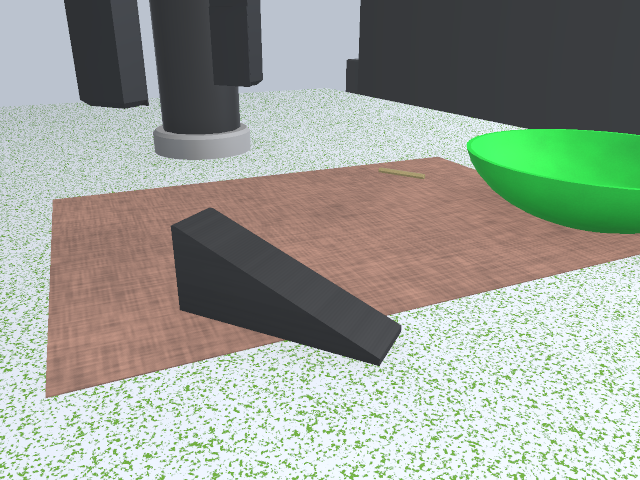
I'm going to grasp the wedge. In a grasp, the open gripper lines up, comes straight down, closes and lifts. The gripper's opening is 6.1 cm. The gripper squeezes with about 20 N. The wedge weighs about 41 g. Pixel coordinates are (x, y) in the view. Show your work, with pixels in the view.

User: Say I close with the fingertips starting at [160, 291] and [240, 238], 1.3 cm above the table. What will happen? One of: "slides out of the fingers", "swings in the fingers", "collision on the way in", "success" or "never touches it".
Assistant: Way in: clear.
The fingers overlap it by 2.5 cm from their tips.
Width at the pads: 2.5 cm
Once gripped, the pads press on it about 5° from head-on.
Weight: about 41 g
Center of mass: [258, 285], 3.0 cm horizontally from the middle of where it's gripped
The pads can hold that.
Answer: success
